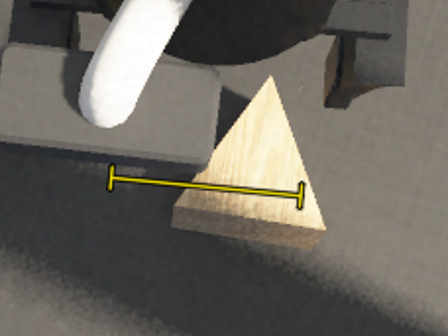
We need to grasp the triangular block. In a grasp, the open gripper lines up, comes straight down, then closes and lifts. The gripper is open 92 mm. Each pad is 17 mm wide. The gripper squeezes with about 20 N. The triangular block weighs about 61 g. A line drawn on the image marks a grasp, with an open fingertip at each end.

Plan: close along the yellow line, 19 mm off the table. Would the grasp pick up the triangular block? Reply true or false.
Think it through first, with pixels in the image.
Open fingertips: [111, 177] and [300, 195]
Way in: a finger hits the triangular block at [308, 181].
Answer: false
